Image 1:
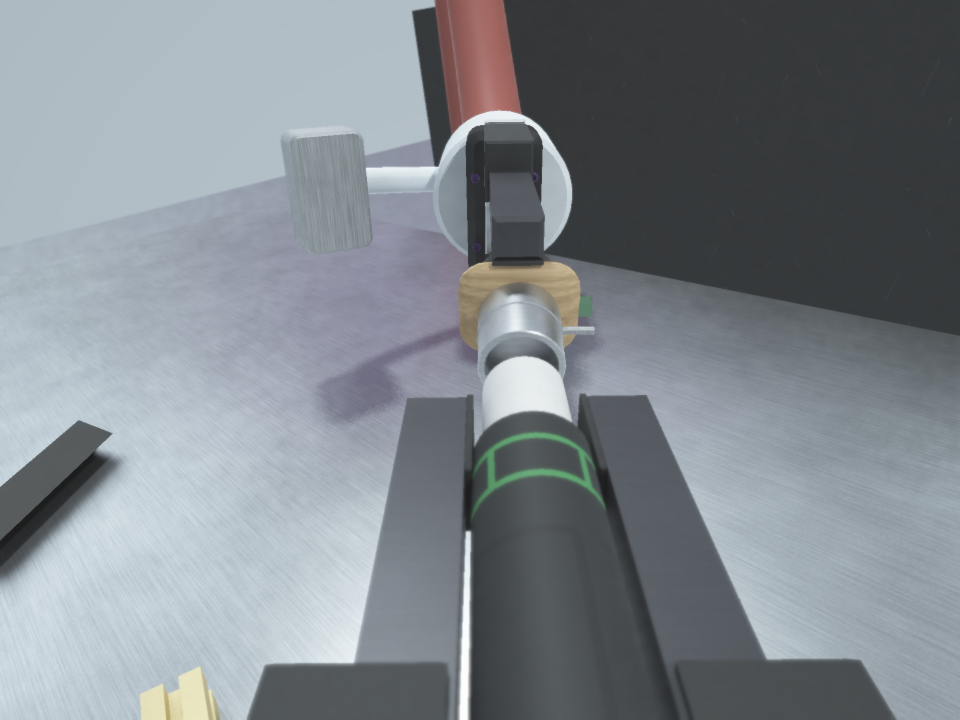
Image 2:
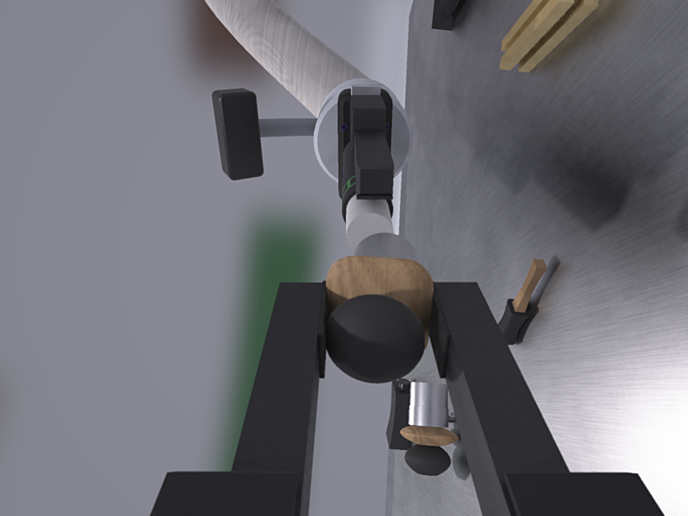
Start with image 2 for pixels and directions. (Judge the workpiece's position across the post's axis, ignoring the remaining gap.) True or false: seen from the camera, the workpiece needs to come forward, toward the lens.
True

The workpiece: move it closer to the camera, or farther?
Closer

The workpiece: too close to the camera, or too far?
Too far

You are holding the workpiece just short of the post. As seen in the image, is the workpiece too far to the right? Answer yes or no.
Yes

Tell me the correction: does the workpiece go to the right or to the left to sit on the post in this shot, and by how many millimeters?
To the left, 5 millimeters

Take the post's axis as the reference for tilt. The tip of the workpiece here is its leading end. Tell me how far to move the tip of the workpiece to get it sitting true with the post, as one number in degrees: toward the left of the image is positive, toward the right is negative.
8°
